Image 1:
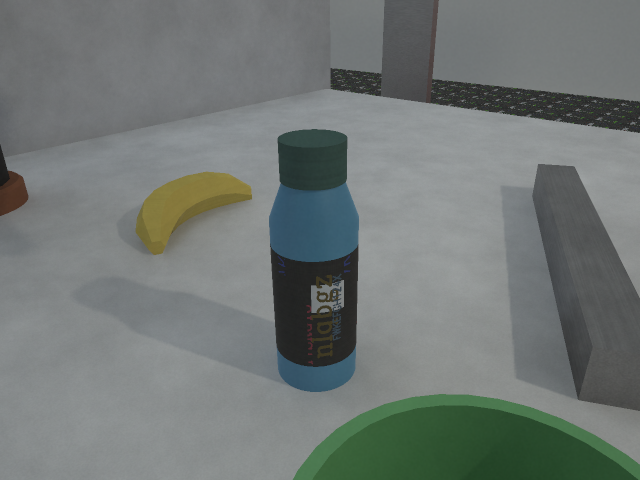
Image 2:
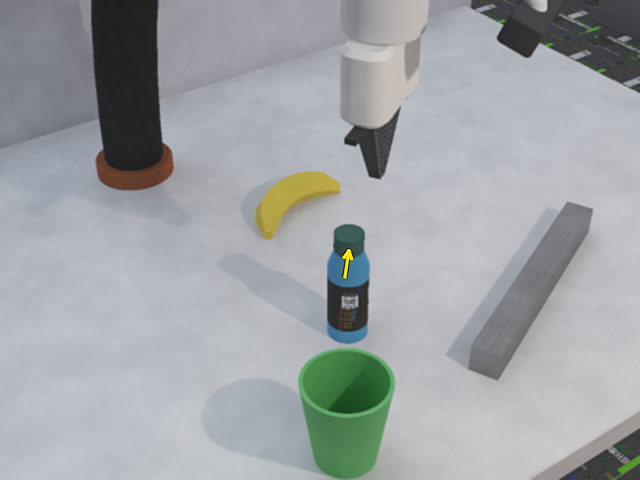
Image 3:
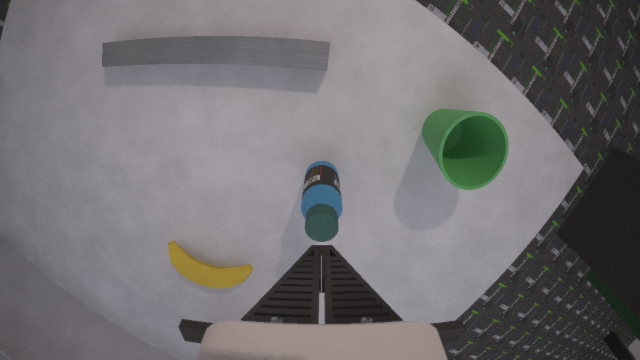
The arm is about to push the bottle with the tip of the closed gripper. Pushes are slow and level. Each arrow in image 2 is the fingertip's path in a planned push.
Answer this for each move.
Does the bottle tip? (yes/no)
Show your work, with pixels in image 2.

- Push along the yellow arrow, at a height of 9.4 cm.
Center of mass: [348, 288]
Path: [344, 277] to [348, 250]
The push is 9.4 cm up, and the edge of the base is 1.9 cm past the center of mass.
Tipping takes table friction over about 0.2, and most tables have more.
Answer: yes
